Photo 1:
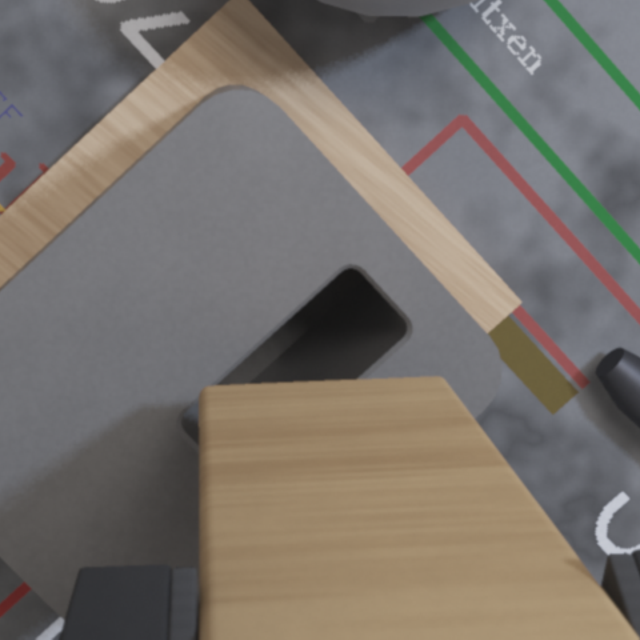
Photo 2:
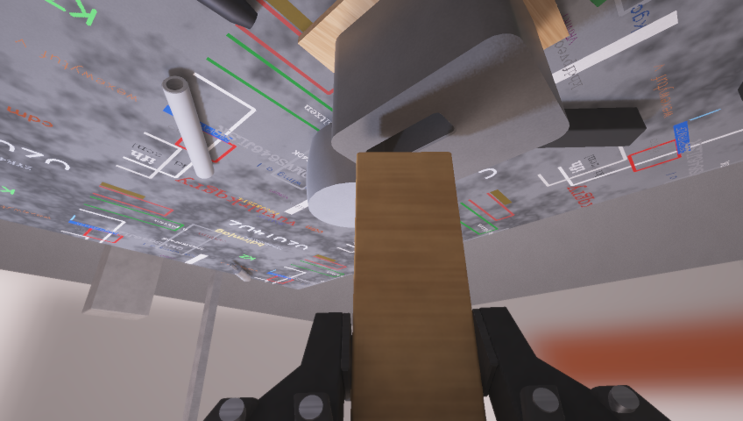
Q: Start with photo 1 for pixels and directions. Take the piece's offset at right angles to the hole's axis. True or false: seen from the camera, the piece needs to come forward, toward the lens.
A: True

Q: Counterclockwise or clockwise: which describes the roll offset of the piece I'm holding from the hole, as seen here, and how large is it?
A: Clockwise, 41°.

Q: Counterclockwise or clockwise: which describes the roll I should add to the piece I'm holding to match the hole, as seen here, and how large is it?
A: Counterclockwise, 41°.

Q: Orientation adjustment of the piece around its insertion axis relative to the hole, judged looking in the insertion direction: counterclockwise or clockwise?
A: counterclockwise

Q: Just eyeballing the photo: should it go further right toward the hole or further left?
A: It should go further left.

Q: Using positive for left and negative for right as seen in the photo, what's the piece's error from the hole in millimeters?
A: -2 mm

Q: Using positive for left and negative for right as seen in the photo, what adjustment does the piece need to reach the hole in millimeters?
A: +2 mm
